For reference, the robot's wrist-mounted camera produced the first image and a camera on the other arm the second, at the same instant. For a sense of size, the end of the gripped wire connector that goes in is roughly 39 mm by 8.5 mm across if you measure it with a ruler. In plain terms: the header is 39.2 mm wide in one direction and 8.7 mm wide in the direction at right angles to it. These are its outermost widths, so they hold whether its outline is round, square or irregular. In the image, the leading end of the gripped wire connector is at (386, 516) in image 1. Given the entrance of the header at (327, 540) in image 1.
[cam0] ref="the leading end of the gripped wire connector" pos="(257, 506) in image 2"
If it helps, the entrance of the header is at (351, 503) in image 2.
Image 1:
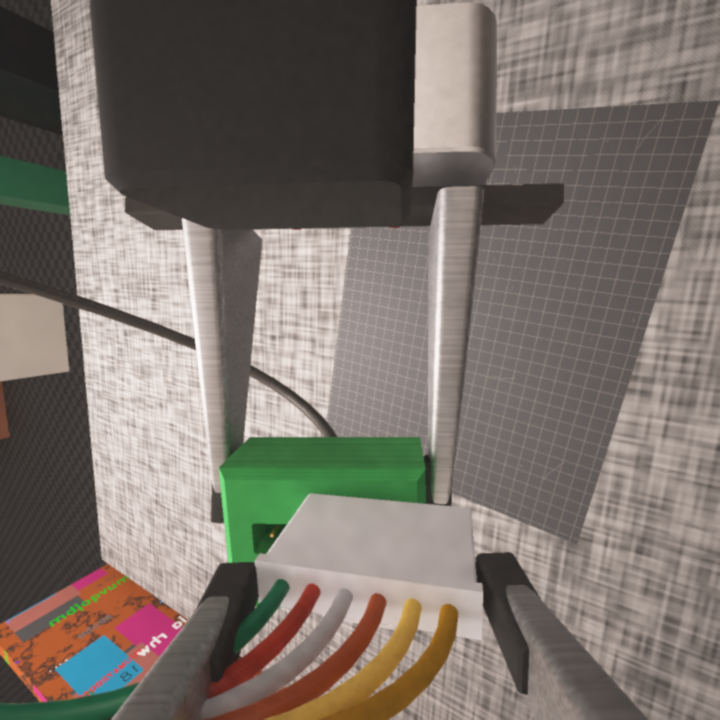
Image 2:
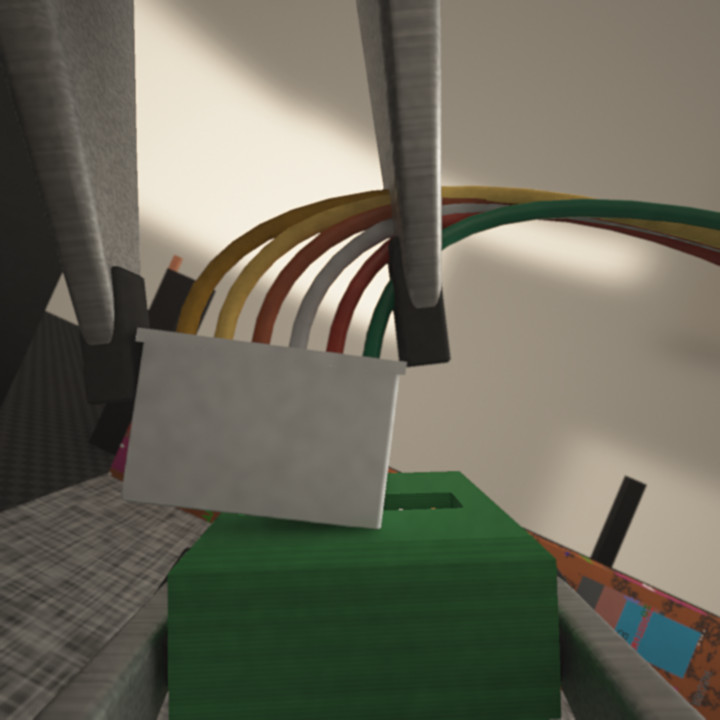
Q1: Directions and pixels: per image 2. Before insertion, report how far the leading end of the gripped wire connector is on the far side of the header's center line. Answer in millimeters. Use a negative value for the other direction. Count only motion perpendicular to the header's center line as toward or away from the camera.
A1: -7.3
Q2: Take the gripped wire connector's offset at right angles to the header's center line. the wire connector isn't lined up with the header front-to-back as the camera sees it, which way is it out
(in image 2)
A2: forward, toward the camera
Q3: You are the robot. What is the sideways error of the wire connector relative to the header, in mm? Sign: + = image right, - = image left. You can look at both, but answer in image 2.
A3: -16.0 mm
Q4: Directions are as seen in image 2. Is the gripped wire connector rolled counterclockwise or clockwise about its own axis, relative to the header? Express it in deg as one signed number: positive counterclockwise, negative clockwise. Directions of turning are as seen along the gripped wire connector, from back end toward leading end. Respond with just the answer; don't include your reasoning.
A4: 0
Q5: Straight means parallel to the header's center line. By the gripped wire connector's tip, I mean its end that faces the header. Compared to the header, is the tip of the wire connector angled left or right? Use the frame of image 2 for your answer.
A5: Left.
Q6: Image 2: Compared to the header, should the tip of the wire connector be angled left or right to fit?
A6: Right.
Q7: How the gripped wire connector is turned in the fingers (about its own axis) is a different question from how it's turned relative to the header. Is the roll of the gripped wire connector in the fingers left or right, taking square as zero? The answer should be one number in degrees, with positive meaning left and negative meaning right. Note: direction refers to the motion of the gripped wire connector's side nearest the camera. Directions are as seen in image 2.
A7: 0
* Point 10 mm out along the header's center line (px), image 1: (320, 568)
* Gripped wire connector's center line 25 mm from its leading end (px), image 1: (362, 595)
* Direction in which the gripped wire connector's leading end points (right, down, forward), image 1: [0.23, -0.18, 0.96]
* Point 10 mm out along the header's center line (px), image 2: (350, 448)
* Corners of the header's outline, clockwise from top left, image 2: (249, 498), (451, 492), (464, 507), (237, 515)
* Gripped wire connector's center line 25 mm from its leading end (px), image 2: (278, 351)
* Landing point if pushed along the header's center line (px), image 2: (257, 525)
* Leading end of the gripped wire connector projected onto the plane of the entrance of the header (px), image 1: (386, 509)
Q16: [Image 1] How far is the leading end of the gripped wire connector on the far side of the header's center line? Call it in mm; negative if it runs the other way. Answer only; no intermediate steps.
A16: -11.5
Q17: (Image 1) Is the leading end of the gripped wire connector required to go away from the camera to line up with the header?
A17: Yes
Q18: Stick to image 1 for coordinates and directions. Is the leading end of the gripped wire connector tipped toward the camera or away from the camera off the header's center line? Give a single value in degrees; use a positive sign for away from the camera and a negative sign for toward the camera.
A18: -2
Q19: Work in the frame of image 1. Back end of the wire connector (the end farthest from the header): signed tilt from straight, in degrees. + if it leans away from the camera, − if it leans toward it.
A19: 2°
